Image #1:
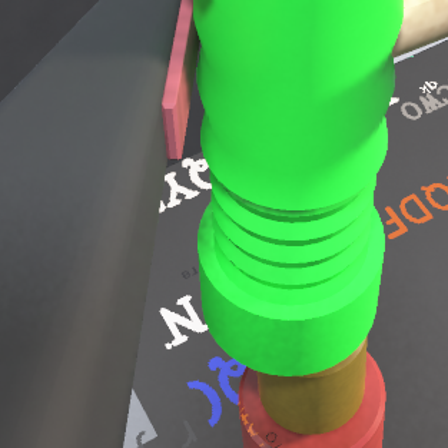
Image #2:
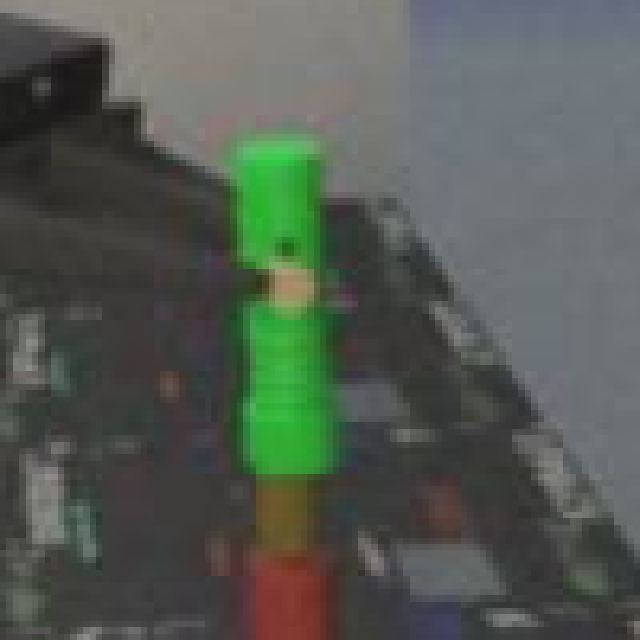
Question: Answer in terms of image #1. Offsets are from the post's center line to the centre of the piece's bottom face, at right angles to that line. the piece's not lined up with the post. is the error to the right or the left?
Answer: to the left
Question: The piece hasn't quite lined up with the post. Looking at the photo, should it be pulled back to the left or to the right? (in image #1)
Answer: It should be pulled back to the right.
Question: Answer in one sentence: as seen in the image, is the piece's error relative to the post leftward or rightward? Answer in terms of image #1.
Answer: Its error is leftward.
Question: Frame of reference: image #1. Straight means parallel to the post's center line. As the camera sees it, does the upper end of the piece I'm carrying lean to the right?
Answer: Yes
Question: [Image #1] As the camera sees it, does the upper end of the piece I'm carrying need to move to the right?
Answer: No
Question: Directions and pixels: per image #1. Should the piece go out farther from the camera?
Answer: No
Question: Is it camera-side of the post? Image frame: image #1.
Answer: No.
